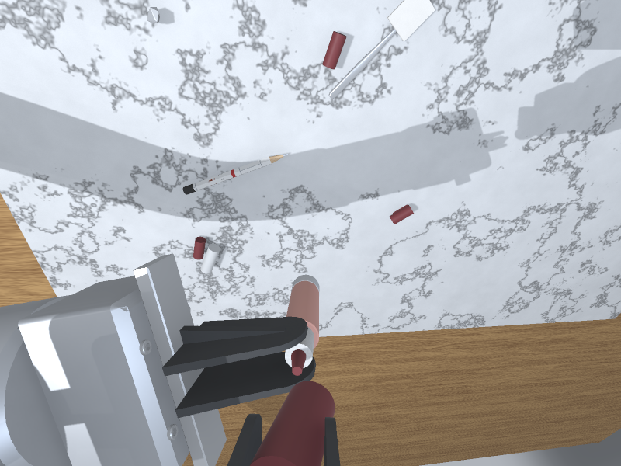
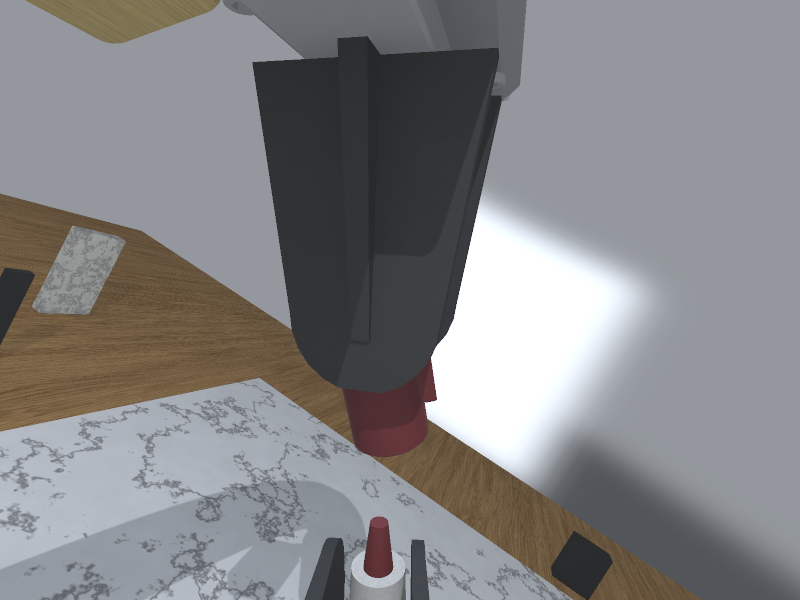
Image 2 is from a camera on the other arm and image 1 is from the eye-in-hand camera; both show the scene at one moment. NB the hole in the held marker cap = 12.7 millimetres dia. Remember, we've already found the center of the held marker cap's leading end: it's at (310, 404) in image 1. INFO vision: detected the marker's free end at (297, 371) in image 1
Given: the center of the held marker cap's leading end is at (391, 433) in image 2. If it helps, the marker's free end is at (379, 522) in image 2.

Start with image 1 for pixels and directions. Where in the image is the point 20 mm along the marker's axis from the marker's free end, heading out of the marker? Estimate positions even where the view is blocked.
(292, 413)
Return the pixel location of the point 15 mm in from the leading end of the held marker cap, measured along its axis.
(298, 436)
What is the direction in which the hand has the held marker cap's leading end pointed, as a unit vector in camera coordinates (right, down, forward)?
[0.23, -0.06, 0.97]
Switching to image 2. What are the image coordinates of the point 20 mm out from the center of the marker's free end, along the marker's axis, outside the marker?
(381, 419)
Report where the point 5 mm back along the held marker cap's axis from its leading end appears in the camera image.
(386, 410)
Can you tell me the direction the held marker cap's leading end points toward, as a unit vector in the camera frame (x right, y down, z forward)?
[0.16, 0.94, 0.30]
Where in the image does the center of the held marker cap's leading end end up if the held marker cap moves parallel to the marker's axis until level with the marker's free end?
(389, 506)
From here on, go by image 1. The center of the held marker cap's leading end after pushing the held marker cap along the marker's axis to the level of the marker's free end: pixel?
(311, 373)
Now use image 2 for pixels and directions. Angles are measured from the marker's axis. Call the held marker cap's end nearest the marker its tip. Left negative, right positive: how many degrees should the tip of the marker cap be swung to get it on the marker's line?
-10°
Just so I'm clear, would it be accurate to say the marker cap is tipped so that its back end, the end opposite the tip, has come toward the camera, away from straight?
Yes
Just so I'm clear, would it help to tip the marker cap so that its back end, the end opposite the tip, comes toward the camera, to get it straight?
No
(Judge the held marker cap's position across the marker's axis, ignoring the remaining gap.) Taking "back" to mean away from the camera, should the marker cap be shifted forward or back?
forward
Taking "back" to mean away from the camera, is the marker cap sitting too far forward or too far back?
too far back
